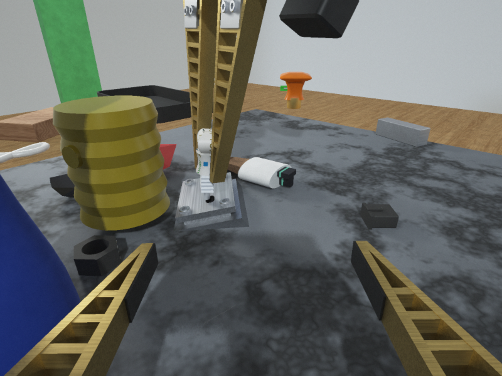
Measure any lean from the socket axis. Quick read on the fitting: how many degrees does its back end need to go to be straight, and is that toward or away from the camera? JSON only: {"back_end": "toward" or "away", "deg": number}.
{"back_end": "away", "deg": 4}
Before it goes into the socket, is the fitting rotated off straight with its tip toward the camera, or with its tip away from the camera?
It's rotated with its tip away from the camera.
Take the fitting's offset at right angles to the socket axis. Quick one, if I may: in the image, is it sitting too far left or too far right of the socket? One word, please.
left
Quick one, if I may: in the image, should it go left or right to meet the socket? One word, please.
right
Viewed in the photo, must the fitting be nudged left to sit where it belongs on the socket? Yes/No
No
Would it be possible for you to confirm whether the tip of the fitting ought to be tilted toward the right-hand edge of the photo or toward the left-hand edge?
It ought to be tilted toward the right-hand edge.
